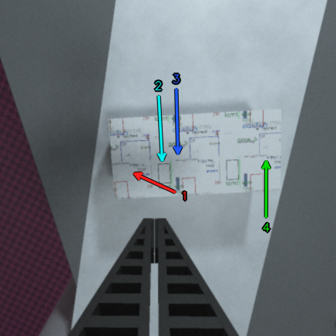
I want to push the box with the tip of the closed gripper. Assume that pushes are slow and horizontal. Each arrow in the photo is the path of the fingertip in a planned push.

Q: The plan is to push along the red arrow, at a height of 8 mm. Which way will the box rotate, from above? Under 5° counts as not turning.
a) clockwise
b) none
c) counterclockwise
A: a

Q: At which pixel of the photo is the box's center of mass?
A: [191, 152]

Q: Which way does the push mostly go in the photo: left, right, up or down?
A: left
